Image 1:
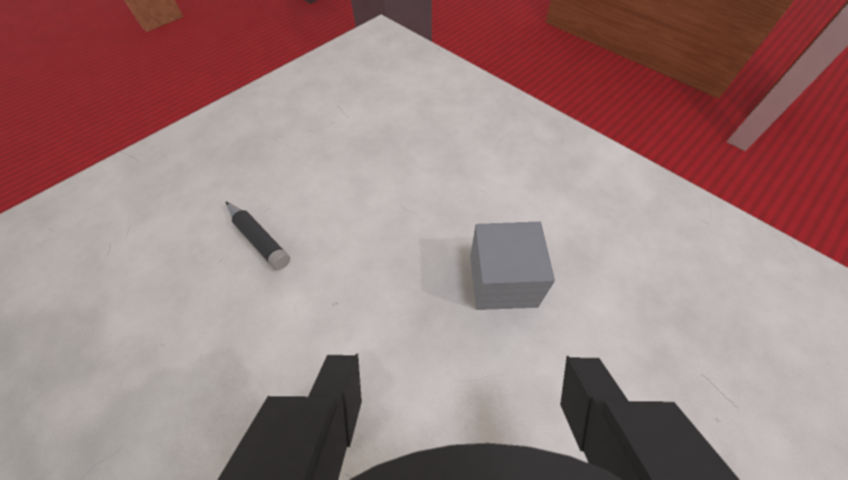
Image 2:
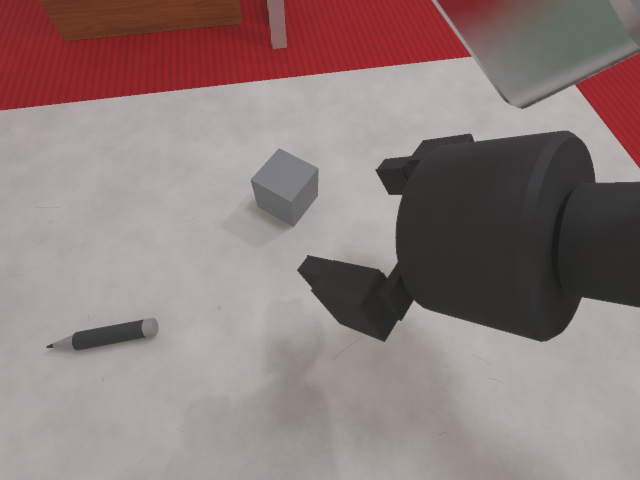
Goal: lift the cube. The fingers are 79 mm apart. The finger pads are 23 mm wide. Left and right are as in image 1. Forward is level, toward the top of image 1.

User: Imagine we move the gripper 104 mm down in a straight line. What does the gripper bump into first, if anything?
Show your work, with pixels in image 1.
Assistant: Path of the gripper's tip: [460, 379] to [451, 413]
Height above the table: 105 mm to 1 mm
After 97 mm, a finger hits the table at [386, 425].
Answer: The table
